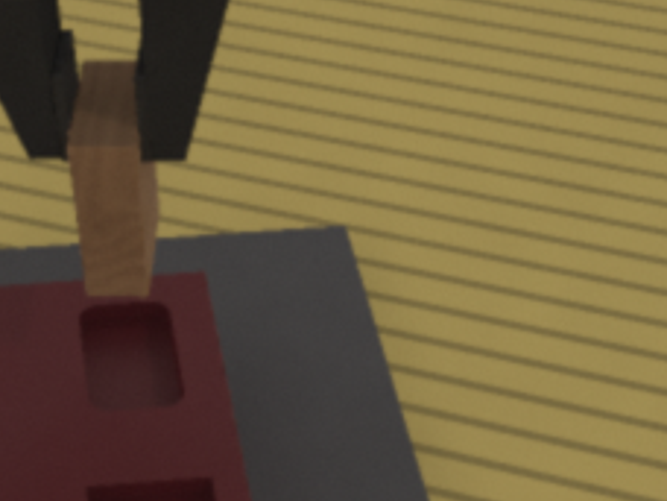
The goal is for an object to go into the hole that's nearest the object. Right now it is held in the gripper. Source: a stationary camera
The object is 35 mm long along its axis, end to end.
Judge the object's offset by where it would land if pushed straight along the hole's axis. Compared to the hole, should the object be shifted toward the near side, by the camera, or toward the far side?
Toward the far side, 2.8 mm.
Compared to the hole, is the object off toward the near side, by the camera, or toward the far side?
Toward the near side, 2.8 mm.
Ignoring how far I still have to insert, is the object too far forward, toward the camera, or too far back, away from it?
It's too far forward.
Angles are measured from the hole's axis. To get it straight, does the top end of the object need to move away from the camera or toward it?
Away
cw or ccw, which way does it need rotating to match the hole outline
ccw
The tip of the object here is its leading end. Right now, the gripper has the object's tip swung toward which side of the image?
Right
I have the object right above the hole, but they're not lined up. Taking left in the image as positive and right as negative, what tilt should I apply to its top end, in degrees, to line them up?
-4°
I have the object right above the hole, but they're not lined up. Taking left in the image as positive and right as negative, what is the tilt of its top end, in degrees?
4°
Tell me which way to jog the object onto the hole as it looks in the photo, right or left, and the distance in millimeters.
Right, 1.2 millimeters
